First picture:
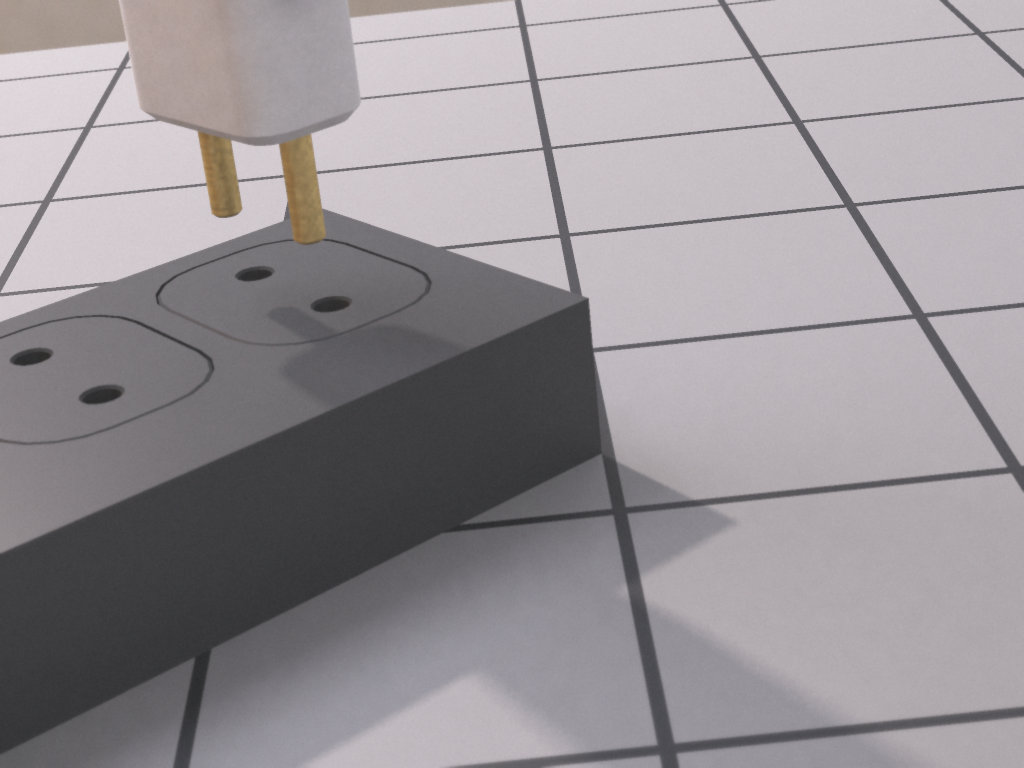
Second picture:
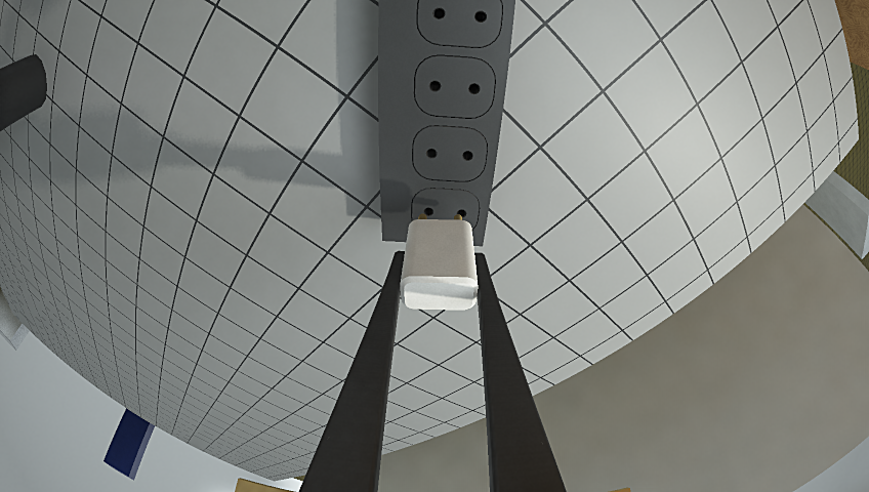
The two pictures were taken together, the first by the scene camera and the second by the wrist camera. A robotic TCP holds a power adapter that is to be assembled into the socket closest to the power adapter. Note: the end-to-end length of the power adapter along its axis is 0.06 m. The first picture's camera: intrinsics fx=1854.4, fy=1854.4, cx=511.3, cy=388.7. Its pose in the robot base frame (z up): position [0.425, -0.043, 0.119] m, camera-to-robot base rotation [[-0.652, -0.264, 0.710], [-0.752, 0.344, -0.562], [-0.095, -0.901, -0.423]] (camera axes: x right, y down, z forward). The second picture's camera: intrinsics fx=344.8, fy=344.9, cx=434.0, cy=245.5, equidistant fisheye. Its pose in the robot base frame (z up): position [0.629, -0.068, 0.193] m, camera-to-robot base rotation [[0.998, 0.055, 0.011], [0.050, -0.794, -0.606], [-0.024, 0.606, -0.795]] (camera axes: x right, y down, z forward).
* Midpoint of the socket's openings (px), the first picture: (292, 288)
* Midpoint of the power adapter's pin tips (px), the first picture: (267, 226)
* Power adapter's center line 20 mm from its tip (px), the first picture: (245, 84)
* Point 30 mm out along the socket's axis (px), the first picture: (259, 82)
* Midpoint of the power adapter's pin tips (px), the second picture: (440, 216)
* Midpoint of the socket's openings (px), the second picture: (445, 212)
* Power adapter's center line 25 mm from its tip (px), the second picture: (439, 244)
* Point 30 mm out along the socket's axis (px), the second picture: (445, 244)
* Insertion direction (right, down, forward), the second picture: [0.02, -0.61, 0.80]
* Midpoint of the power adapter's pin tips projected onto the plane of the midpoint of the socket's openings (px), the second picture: (440, 206)
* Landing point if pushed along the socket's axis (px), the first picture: (280, 302)
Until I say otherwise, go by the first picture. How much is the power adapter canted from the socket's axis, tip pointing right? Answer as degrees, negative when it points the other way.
0
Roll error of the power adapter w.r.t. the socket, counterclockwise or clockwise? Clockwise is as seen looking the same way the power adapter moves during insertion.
Counterclockwise
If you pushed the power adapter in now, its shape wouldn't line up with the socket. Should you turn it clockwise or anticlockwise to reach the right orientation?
Turn it clockwise.
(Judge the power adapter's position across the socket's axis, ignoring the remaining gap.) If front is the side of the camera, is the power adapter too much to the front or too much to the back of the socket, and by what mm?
Too much to the front, 5 mm.
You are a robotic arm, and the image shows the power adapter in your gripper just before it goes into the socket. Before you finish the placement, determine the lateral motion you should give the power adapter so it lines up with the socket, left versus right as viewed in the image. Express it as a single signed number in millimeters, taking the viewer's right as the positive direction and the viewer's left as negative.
+2 mm
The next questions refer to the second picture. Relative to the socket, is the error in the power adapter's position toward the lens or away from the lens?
Toward the lens
